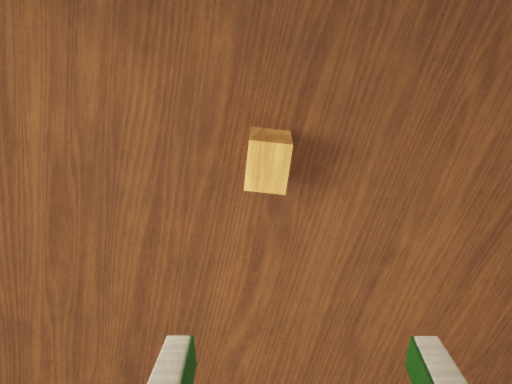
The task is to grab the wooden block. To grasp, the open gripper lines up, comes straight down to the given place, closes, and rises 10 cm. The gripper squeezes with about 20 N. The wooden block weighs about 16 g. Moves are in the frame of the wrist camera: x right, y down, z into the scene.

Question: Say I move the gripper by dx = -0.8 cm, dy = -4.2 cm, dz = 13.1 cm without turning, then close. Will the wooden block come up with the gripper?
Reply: No

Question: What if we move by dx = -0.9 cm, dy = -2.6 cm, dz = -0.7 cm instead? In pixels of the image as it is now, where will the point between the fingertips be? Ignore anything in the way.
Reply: (269, 265)

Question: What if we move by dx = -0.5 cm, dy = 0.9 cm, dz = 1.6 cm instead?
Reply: (281, 357)

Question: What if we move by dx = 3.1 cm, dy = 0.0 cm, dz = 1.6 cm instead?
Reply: (389, 331)
